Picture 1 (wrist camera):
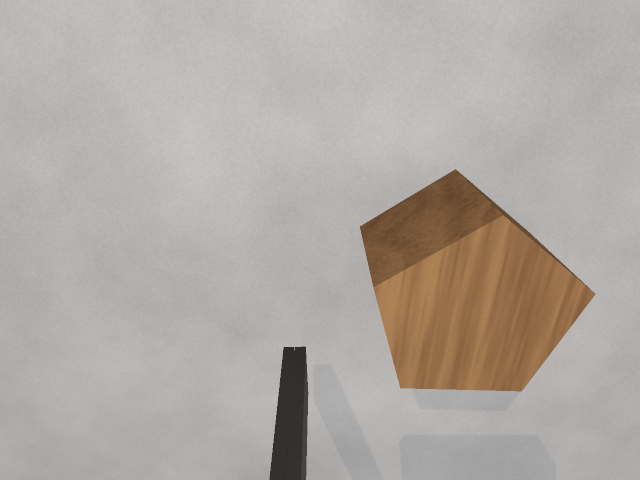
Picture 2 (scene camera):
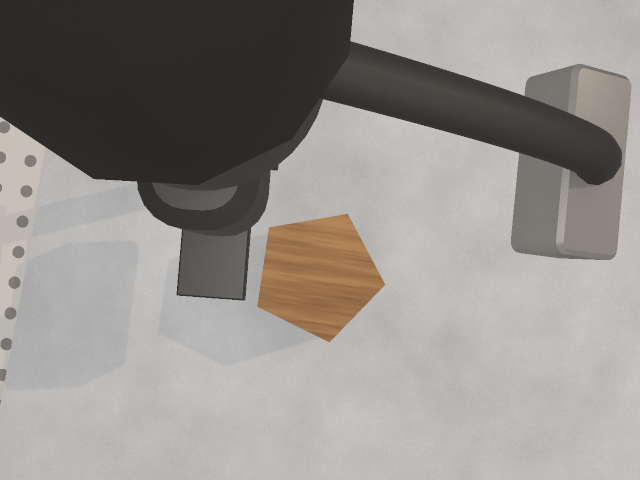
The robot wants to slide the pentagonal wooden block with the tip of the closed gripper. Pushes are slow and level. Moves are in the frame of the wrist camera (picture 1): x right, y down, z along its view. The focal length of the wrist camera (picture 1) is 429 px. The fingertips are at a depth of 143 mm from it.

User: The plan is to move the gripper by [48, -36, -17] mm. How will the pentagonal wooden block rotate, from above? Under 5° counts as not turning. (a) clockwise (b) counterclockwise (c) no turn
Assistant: a

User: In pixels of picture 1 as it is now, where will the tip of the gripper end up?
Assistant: [457, 263]

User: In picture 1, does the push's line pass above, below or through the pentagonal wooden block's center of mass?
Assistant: Above it
